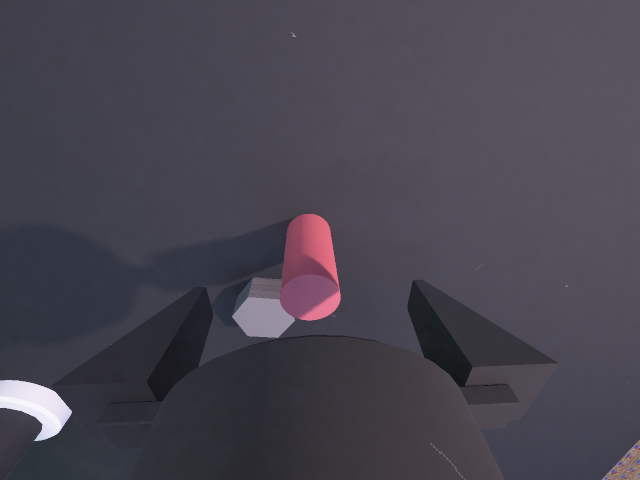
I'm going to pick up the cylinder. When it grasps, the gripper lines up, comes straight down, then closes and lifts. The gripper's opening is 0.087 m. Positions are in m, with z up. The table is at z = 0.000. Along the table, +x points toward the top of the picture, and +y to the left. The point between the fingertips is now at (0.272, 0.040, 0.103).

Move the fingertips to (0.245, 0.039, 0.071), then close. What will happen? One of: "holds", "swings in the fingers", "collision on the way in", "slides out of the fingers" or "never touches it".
holds
